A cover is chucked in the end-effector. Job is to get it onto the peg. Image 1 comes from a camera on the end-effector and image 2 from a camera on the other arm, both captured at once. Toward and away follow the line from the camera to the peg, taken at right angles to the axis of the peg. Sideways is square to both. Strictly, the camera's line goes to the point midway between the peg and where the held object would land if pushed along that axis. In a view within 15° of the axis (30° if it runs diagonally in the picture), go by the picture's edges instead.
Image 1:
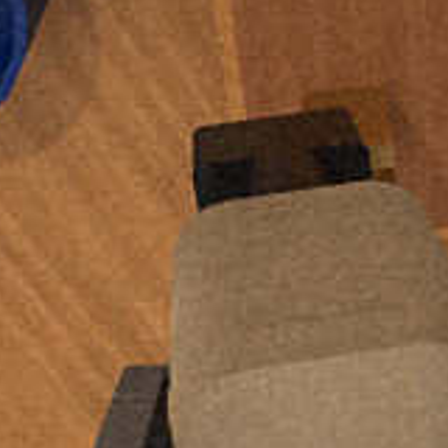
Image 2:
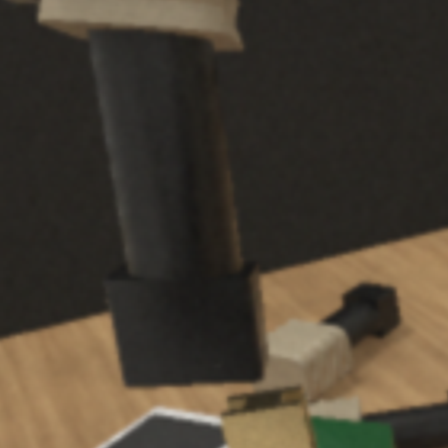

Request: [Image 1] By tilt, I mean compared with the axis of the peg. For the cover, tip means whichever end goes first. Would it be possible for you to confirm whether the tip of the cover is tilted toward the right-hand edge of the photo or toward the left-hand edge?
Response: It is tilted toward the left-hand edge.
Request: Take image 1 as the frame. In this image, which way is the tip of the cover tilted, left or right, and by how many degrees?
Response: Left, 6 degrees
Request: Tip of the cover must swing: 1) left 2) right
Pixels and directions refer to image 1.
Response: 2
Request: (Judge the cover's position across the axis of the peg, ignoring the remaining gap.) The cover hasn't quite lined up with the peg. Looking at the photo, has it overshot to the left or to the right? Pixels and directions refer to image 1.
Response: It has overshot to the left.
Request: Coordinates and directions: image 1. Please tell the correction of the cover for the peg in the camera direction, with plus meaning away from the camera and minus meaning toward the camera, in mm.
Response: +2 mm
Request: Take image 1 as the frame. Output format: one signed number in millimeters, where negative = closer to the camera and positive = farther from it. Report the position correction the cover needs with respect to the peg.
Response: 2
